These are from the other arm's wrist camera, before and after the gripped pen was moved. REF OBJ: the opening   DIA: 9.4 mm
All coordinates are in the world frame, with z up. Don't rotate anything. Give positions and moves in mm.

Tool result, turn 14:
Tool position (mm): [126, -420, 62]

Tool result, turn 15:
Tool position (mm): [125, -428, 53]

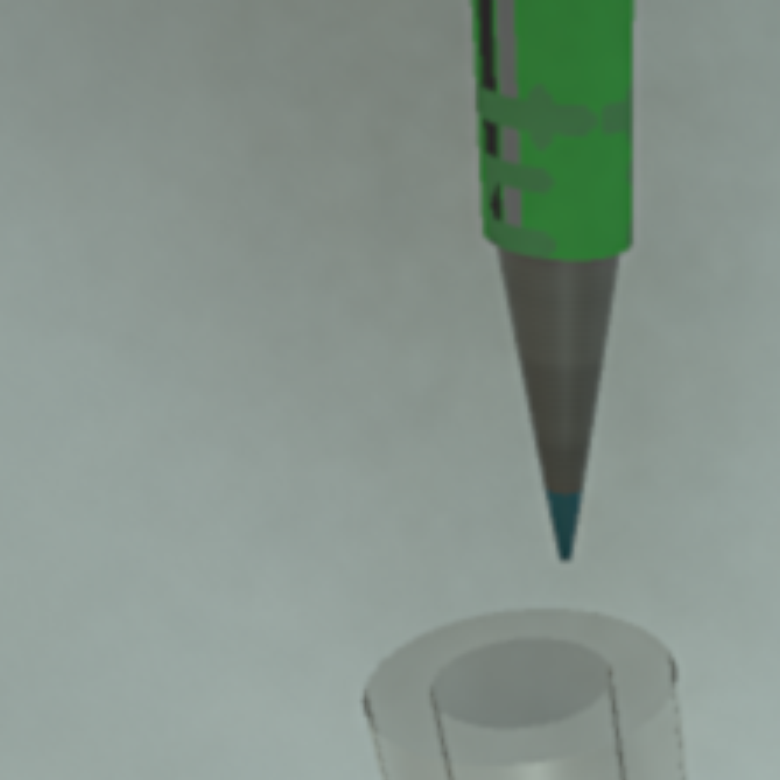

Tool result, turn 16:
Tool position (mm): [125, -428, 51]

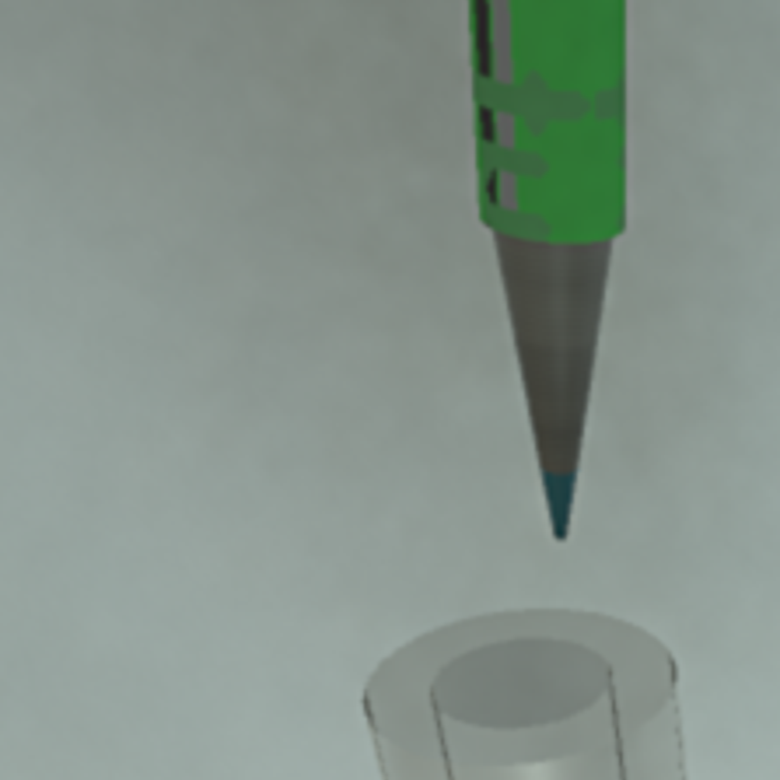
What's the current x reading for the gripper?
125 mm

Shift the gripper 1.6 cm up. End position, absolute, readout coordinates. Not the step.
[125, -428, 67]
